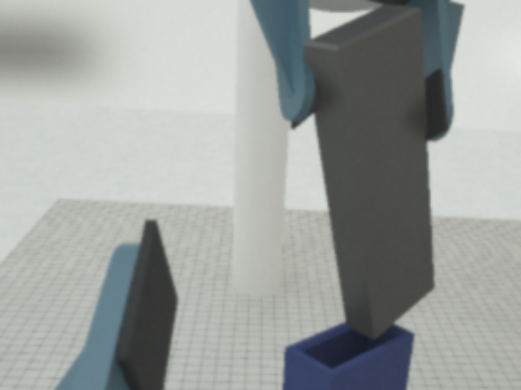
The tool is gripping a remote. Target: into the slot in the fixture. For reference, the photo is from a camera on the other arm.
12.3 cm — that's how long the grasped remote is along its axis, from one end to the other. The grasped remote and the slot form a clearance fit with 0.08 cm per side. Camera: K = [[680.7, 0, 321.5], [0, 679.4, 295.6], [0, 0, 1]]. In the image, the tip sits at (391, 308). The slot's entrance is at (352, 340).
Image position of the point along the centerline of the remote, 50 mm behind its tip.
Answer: (382, 211)

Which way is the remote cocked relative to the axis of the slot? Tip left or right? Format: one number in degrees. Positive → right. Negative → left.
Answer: 10.5

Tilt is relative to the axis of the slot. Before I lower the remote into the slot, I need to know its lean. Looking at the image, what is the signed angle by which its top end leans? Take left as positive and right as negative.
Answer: 10.5°

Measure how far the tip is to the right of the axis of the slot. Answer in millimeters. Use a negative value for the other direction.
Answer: 15.3

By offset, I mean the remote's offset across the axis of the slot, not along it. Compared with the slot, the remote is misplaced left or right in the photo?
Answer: Right

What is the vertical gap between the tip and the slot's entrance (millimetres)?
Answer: 7.2 mm

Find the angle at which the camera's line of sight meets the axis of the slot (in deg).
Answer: 61.1°

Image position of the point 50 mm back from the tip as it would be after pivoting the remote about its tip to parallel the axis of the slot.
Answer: (405, 200)

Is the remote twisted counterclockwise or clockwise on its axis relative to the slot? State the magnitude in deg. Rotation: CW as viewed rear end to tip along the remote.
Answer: counterclockwise, 0.3°

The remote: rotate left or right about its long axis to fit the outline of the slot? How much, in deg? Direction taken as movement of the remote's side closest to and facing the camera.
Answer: left, 0.3°

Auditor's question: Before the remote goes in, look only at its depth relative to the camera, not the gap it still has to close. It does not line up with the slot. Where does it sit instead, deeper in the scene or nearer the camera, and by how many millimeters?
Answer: Deeper in the scene, 19.9 mm

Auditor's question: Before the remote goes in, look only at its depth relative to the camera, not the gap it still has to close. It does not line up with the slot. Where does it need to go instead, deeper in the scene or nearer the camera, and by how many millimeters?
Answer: Nearer the camera, 19.9 mm

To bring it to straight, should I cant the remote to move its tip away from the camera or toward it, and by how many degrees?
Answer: Tip toward the camera, 13.5°

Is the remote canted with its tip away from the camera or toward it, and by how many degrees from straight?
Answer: Tip away from the camera, 13.5°

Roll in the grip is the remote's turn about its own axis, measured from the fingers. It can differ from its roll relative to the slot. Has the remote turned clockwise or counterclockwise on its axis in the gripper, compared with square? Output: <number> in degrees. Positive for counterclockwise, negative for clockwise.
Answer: 21.0

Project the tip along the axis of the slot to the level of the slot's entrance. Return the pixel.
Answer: (389, 323)
